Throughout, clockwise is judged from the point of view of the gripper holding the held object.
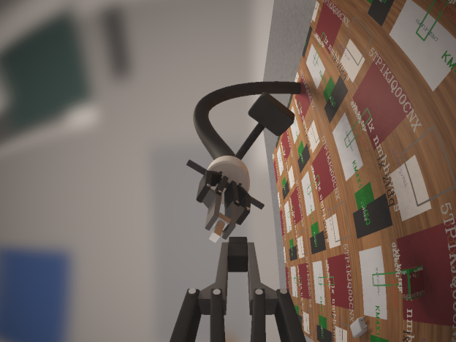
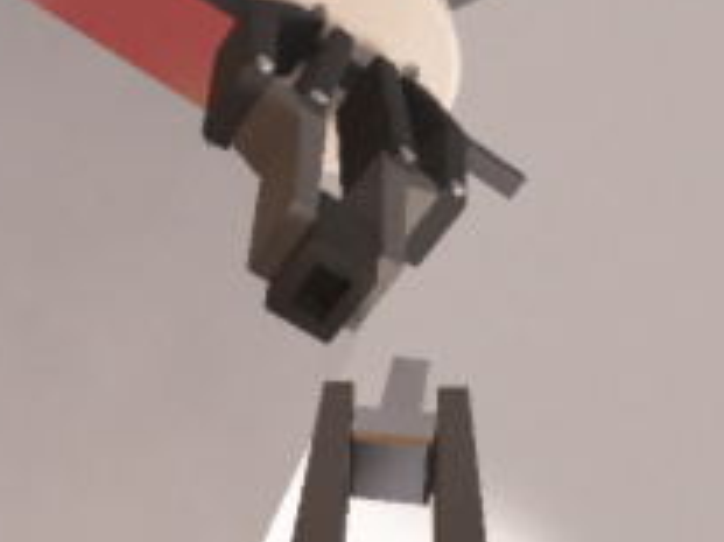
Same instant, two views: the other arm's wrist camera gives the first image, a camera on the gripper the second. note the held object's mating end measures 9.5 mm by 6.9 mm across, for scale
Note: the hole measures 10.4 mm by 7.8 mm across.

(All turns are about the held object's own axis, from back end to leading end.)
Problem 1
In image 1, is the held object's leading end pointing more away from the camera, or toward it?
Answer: toward
